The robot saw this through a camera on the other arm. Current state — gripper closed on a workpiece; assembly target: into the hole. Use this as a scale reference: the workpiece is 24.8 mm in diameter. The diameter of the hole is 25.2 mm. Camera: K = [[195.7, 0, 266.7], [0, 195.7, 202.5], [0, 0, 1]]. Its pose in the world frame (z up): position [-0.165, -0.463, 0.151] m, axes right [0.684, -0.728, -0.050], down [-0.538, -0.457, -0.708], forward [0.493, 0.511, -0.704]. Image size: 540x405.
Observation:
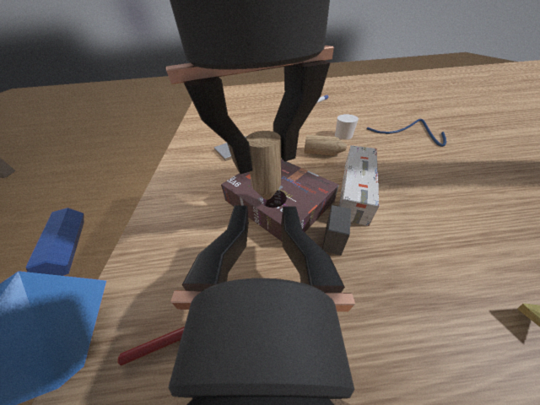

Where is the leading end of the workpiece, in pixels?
(267, 196)

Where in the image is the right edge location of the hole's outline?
(286, 197)

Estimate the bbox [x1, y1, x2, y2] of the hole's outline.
[260, 189, 286, 207]

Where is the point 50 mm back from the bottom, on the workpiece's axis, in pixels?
(263, 144)

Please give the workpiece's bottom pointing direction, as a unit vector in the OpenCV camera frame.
[0.06, 0.71, 0.70]

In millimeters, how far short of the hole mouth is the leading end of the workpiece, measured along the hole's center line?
8.3 mm

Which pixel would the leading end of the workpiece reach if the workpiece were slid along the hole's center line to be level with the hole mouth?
(267, 203)

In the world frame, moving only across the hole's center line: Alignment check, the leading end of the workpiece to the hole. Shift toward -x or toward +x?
+x

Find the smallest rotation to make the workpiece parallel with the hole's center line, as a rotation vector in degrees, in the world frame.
[1, 0, 0]

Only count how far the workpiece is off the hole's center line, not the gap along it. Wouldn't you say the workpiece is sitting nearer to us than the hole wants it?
Yes

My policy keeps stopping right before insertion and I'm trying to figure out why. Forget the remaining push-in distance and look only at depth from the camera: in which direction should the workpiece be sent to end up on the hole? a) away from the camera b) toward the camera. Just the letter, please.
a

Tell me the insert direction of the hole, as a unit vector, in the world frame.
[0.00, 0.00, -1.00]
